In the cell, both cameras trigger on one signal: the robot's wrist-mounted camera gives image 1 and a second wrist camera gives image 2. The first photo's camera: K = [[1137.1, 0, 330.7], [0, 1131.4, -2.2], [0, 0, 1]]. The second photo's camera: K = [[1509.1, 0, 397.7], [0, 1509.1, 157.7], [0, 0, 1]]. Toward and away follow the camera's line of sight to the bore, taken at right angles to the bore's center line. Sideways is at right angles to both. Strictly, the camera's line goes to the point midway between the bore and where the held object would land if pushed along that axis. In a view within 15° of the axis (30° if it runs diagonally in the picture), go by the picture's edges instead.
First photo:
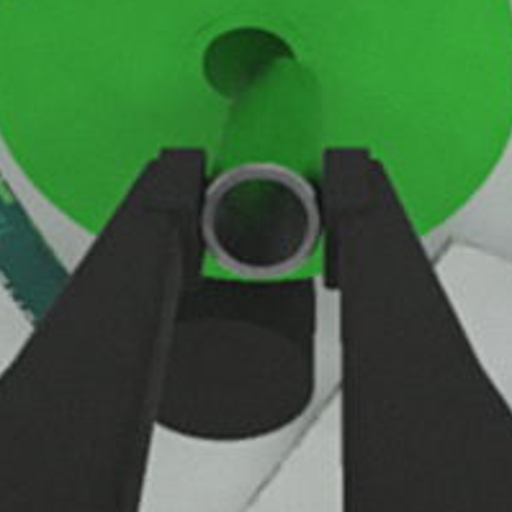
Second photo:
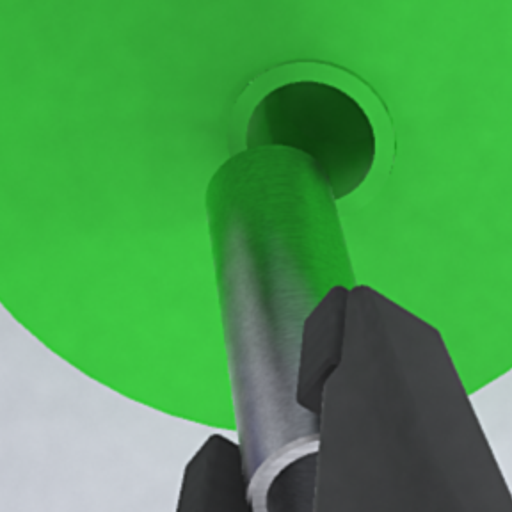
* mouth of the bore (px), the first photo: (249, 65)
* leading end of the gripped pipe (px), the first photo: (278, 101)
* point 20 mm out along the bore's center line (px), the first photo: (243, 134)
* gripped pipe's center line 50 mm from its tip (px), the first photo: (262, 210)
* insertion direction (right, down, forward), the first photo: [-0.01, -0.55, 0.84]
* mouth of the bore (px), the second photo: (310, 143)
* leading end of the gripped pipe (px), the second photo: (268, 198)
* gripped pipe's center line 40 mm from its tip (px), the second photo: (309, 401)
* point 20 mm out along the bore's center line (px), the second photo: (283, 199)
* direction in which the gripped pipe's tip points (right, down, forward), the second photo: [-0.18, -0.54, 0.82]
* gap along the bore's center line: 10.0 mm
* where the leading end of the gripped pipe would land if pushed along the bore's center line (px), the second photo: (282, 170)
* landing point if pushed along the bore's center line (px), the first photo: (280, 68)
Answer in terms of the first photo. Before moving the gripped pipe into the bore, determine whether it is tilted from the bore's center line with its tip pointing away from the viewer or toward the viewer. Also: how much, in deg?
away, 21 degrees
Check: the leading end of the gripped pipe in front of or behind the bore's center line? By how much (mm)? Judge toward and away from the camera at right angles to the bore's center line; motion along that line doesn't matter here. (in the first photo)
behind, 0.2 mm
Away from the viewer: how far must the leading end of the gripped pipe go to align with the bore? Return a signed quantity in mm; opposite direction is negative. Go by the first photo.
-0.2
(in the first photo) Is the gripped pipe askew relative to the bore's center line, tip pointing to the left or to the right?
right
